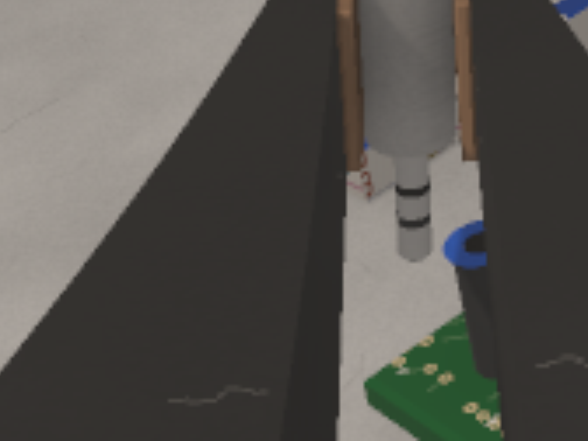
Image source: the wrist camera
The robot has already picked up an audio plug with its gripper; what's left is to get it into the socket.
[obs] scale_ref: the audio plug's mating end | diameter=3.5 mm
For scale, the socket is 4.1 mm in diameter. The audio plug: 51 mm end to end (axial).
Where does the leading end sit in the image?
(415, 254)
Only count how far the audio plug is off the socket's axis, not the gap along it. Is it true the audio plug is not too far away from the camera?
Yes
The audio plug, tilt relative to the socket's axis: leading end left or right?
Left
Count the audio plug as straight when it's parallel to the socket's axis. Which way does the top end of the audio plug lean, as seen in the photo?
Right
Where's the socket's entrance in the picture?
(481, 242)
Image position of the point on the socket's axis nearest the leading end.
(469, 180)
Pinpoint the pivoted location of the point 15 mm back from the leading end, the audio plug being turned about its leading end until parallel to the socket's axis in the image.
(388, 125)
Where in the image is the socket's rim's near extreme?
(483, 253)
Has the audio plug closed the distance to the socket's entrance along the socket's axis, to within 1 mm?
No
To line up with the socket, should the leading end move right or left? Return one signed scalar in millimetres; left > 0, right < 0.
-7.1
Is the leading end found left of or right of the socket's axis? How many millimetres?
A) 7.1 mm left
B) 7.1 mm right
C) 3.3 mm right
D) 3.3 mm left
A
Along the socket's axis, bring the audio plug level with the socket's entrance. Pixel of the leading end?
(428, 319)
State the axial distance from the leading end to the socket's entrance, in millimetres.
7.8
